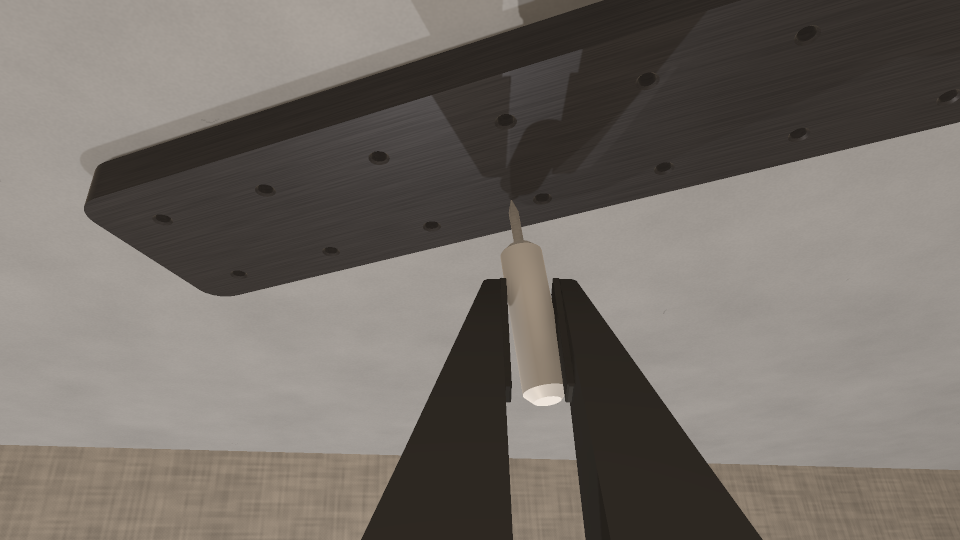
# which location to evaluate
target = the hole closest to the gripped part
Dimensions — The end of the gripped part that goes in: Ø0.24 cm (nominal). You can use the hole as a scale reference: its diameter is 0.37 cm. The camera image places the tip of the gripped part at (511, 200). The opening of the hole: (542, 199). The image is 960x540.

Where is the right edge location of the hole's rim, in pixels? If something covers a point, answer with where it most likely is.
(549, 198)
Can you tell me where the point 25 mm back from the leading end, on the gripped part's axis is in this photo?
(527, 287)
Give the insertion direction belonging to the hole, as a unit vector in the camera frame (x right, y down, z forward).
[-0.05, -0.86, 0.50]
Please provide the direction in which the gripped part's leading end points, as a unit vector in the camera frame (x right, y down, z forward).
[-0.12, -0.86, 0.50]
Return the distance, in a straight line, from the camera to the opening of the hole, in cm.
17.0 cm
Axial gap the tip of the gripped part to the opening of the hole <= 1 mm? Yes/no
yes
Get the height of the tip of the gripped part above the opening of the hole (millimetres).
0.2
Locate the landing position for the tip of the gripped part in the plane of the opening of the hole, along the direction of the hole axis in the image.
(511, 200)
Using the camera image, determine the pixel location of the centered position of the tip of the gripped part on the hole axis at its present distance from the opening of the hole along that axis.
(542, 199)
